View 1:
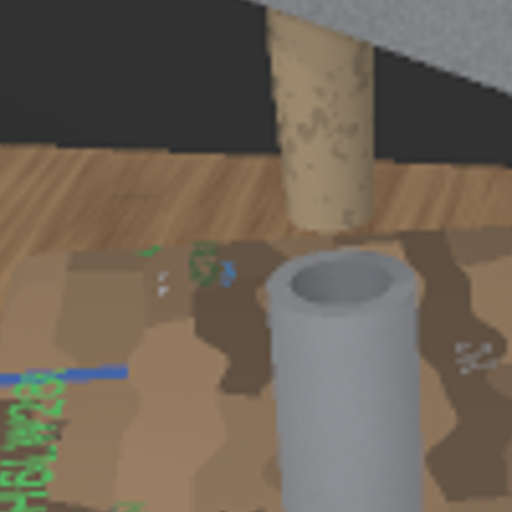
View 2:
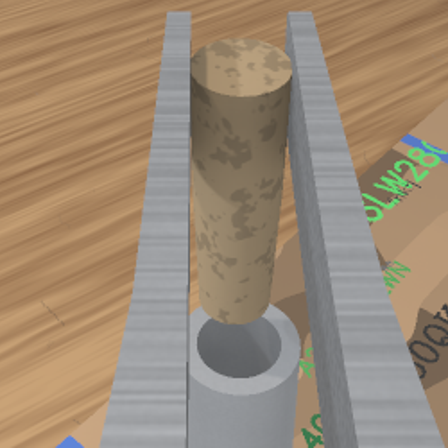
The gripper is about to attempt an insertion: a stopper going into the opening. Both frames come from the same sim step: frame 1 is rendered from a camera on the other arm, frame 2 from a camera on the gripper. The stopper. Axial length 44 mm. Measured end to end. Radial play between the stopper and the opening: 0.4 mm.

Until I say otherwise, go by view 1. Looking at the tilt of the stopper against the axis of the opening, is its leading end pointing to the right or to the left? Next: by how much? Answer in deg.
0°

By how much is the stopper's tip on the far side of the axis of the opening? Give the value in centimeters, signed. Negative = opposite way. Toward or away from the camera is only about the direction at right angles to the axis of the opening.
-0.03

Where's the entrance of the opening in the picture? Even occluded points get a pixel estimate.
(341, 281)

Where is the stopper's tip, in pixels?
(330, 214)

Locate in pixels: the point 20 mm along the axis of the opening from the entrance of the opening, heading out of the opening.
(334, 143)

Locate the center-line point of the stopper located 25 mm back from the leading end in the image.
(320, 31)

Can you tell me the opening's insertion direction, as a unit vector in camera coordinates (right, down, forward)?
[0.01, 0.87, 0.49]

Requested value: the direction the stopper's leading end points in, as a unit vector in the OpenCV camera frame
[0.01, 0.87, 0.49]

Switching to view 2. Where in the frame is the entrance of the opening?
(239, 343)

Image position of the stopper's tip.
(234, 296)

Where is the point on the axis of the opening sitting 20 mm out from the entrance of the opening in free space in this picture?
(241, 253)

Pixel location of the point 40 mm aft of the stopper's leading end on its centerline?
(240, 89)

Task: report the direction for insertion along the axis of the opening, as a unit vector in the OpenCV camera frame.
[0.00, 0.85, 0.52]

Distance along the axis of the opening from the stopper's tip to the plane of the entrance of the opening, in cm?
1.02 cm

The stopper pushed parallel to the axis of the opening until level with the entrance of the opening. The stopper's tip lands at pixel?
(233, 341)

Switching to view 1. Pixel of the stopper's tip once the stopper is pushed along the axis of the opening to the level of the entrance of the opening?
(334, 283)

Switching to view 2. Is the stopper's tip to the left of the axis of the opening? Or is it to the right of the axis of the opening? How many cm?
Left, 0.09 cm

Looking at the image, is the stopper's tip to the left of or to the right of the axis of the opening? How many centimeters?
Left, 0.09 cm

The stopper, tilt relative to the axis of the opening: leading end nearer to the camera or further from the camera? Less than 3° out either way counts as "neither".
neither

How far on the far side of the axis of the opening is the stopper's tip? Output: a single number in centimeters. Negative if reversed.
0.03
